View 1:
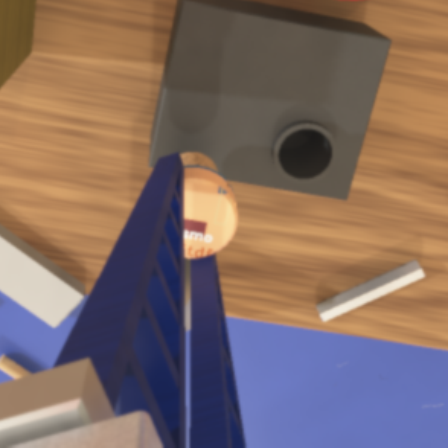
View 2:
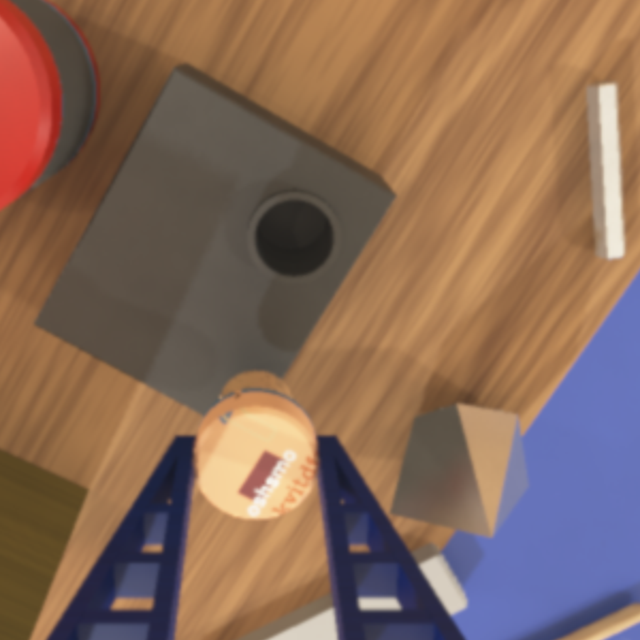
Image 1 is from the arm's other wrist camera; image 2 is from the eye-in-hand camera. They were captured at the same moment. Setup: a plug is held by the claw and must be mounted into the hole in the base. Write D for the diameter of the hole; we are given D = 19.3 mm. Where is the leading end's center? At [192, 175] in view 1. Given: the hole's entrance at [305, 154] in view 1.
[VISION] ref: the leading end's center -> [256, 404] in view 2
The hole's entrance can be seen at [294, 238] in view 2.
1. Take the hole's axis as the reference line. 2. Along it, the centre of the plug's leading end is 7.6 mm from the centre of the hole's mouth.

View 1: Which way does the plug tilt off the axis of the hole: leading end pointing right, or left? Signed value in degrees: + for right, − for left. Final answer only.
2
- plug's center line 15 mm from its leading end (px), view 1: [192, 198]
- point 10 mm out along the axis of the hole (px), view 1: [312, 166]
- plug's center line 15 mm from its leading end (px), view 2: [256, 435]
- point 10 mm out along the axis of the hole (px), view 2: [295, 248]
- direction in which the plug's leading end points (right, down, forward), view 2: [0.00, -0.25, 0.97]
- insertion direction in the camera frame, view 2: [0.01, -0.21, 0.98]
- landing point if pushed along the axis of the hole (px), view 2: [256, 391]
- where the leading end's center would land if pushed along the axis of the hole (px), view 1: [191, 166]
